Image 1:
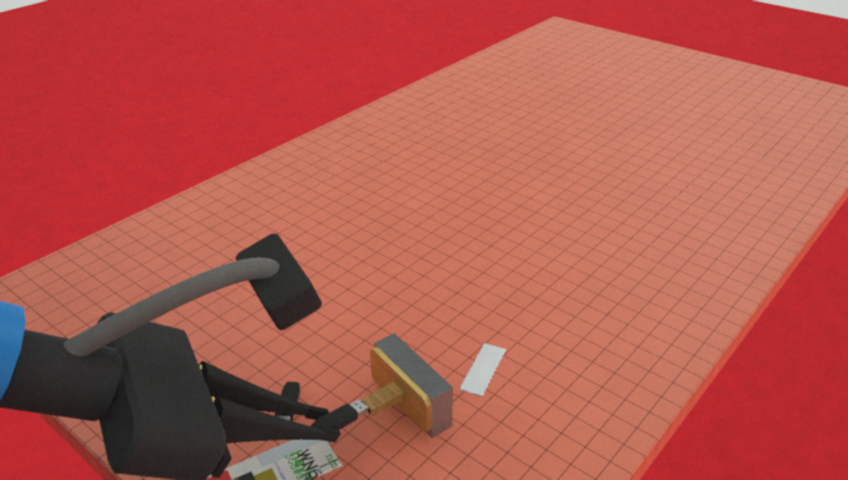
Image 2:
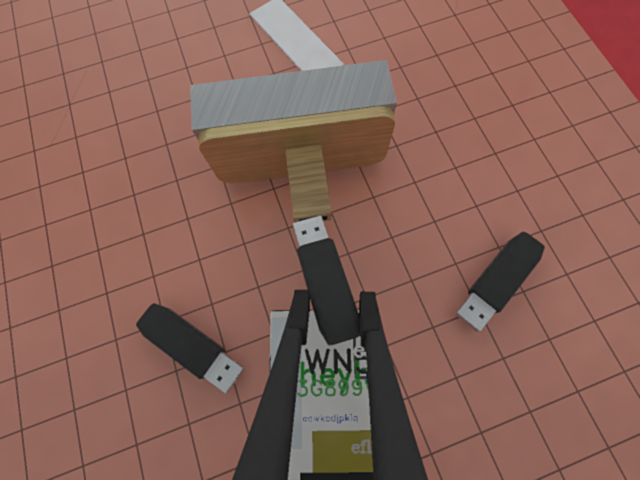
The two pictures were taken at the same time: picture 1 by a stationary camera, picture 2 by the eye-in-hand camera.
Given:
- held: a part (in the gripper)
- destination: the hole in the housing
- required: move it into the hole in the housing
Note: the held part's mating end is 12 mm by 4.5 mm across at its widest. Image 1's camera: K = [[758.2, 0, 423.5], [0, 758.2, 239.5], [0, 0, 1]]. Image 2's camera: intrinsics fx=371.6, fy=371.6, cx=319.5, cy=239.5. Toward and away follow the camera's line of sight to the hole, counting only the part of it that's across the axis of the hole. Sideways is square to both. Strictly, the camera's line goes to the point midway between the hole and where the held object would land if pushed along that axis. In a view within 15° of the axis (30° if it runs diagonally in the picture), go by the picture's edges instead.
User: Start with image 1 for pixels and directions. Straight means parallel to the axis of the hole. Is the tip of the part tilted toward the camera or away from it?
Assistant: away
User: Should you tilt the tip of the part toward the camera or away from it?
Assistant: toward
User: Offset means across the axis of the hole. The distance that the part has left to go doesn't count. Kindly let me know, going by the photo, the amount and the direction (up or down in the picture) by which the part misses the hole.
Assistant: Up, 3 mm
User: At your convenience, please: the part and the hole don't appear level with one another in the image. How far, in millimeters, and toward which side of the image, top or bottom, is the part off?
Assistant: Toward the top, 3 mm
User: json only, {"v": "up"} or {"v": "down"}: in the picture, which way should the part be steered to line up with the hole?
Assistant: {"v": "down"}
